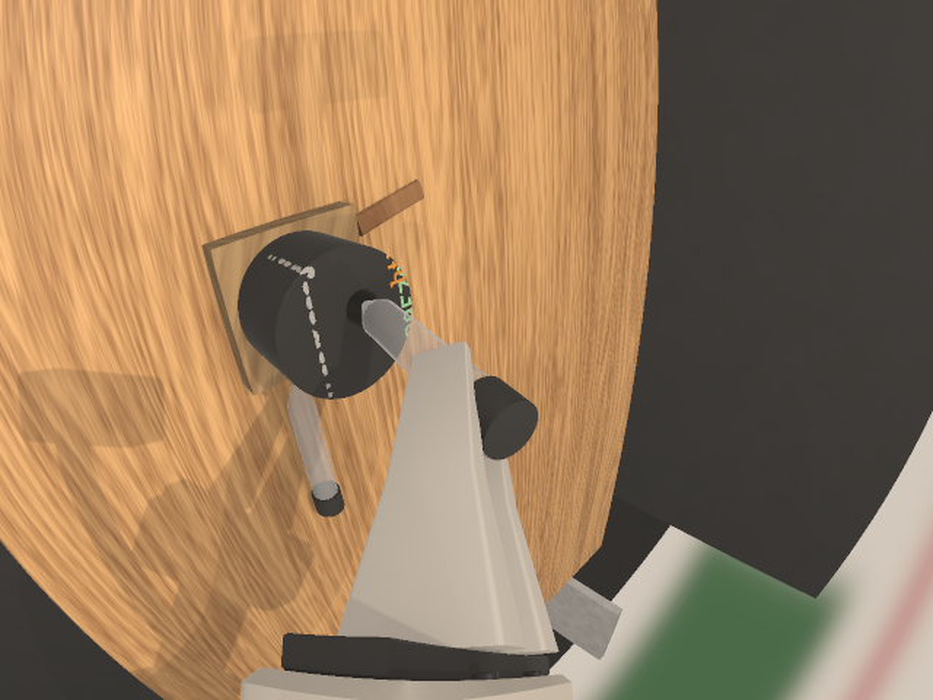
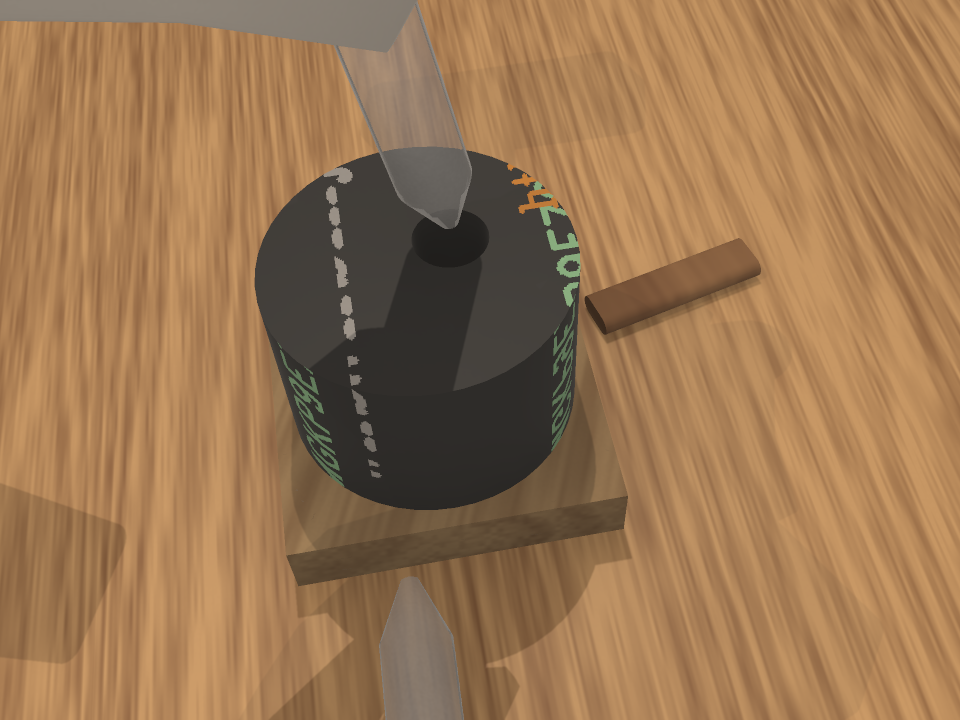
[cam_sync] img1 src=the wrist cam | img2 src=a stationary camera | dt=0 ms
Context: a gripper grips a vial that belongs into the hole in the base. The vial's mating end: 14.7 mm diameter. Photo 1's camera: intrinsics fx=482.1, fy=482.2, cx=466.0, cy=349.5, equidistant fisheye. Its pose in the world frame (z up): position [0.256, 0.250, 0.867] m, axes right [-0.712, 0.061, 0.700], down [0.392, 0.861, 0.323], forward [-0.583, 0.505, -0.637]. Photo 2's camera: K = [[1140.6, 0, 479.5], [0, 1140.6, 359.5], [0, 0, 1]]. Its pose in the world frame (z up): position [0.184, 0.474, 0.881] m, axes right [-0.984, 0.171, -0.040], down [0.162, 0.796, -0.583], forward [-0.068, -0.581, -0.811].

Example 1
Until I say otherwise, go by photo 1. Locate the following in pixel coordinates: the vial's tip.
(366, 305)
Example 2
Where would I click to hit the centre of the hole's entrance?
(362, 307)
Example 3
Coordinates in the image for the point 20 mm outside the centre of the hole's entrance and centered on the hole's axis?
(392, 322)
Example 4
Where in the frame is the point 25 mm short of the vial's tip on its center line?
(395, 330)
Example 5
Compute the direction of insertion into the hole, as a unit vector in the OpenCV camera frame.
[-0.70, -0.32, 0.64]
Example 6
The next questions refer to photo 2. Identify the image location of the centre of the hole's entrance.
(450, 237)
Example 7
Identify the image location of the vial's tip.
(449, 221)
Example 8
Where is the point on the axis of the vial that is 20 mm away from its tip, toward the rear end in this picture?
(423, 153)
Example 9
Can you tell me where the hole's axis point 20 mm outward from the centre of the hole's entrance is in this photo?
(443, 163)
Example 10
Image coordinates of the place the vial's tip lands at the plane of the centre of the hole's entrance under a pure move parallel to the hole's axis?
(450, 230)
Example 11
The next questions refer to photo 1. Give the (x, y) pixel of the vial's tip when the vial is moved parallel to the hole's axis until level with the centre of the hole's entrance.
(362, 303)
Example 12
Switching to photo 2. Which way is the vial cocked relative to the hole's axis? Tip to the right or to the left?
right
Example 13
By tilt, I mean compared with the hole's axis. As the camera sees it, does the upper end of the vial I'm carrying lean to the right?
No
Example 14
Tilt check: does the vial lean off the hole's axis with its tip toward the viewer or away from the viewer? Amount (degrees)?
3.4° away
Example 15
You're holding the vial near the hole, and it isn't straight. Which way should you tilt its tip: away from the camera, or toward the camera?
toward
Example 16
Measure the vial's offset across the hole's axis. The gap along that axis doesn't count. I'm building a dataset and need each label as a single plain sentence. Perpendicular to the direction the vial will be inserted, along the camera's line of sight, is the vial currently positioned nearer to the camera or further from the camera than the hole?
It is positioned further from the camera.
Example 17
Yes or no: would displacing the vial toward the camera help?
Yes
